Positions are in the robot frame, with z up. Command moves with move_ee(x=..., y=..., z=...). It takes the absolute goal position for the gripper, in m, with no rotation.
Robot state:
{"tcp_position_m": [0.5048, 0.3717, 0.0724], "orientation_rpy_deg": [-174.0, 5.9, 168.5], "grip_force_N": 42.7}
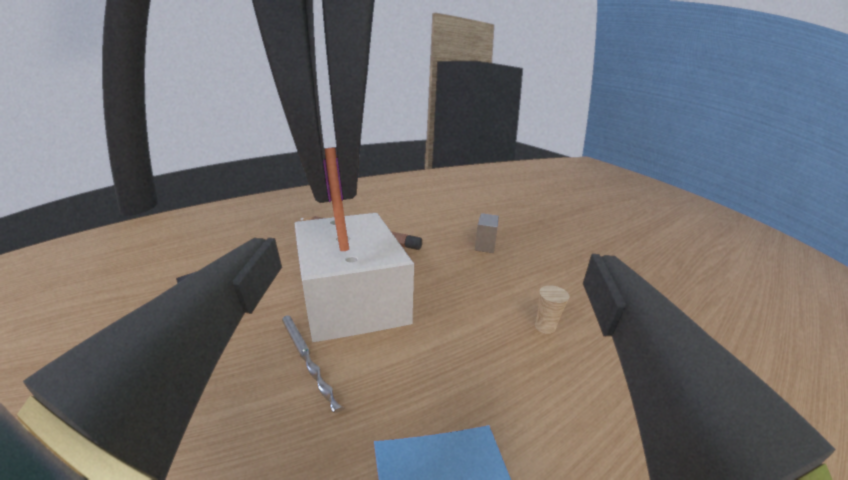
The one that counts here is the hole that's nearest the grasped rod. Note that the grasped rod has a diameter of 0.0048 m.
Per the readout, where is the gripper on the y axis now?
0.3717 m

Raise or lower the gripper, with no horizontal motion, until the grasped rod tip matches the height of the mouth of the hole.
move_ee(x=0.5048, y=0.3717, z=0.0634)
